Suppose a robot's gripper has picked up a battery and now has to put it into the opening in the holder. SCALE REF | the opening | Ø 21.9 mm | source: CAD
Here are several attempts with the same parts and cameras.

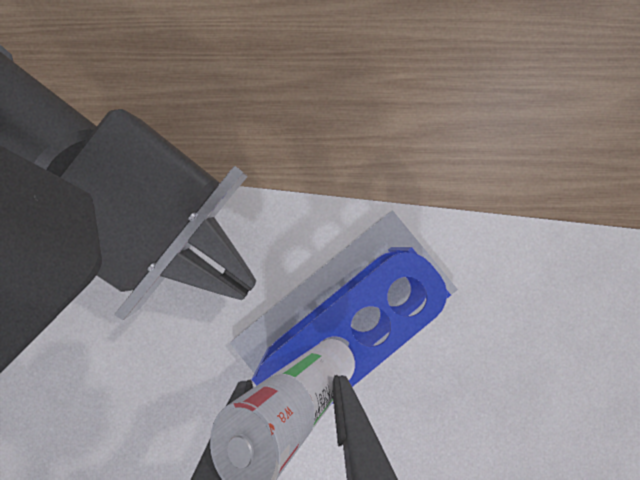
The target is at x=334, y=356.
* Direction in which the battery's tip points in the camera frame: [0.37, 0.11, 0.92]

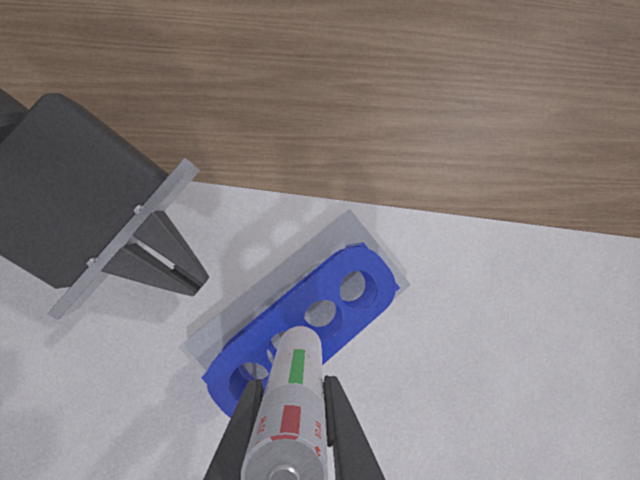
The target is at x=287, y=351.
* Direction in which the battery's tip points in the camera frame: [-0.02, -0.05, 1.00]

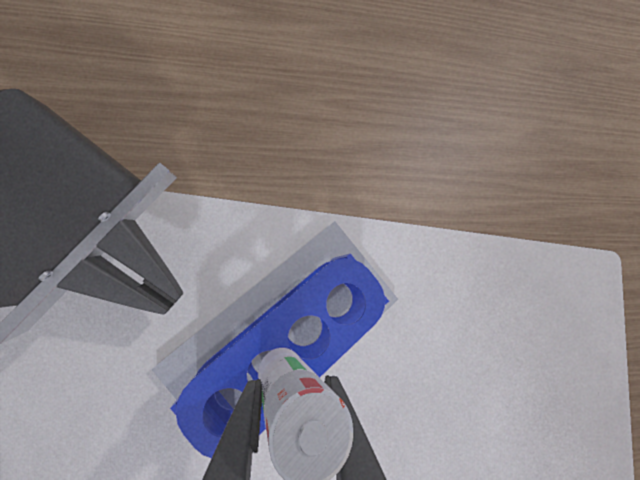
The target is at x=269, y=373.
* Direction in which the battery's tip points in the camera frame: [-0.25, 0.23, 0.94]

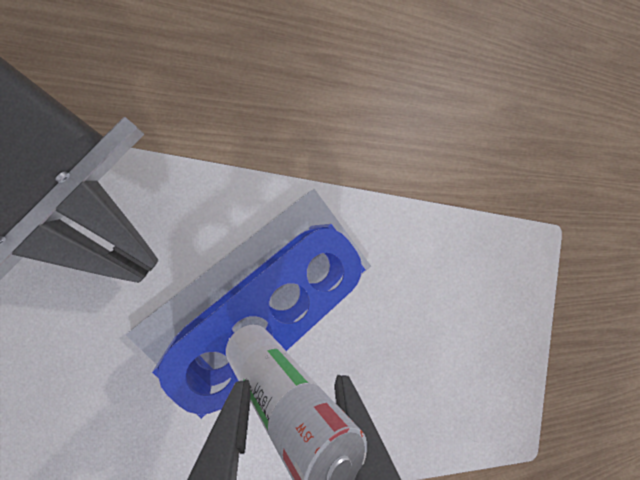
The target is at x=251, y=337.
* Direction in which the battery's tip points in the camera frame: [-0.55, -0.13, 0.82]

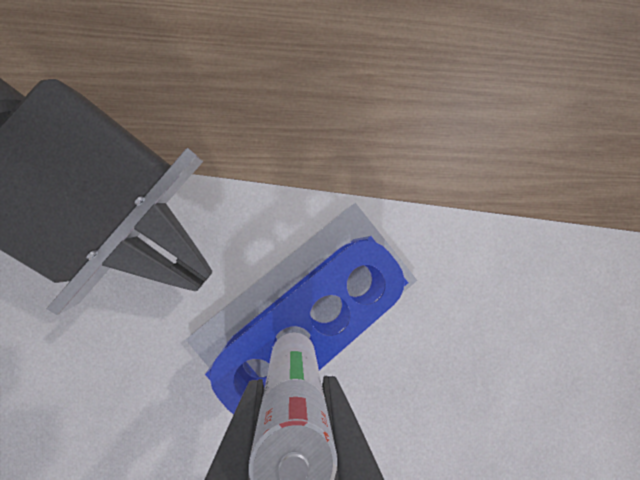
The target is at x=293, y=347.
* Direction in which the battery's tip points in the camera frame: [-0.10, 0.04, 0.99]

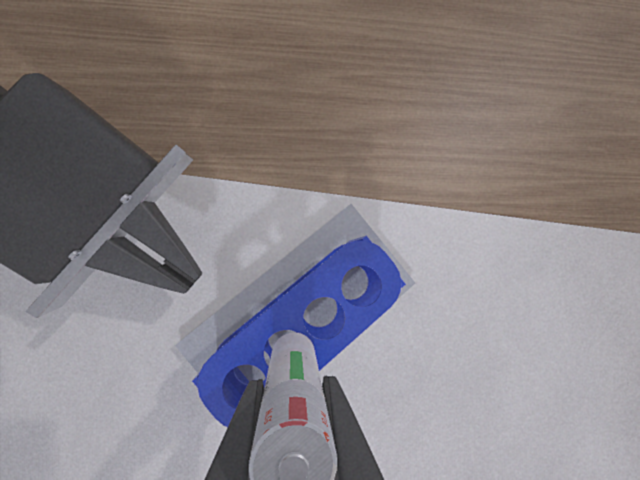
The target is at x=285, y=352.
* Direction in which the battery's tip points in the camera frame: [-0.10, 0.04, 0.99]

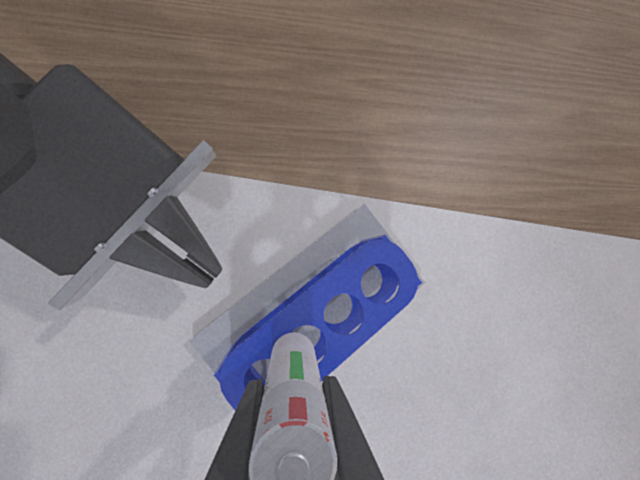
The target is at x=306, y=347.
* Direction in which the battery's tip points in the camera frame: [-0.10, 0.04, 0.99]

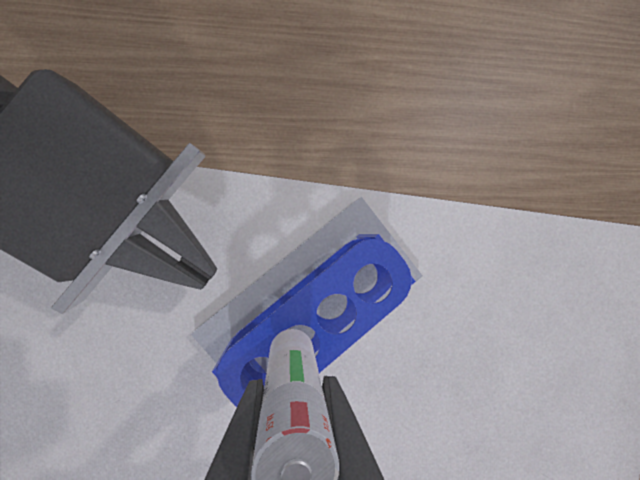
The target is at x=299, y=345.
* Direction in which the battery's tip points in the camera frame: [-0.12, -0.01, 0.99]
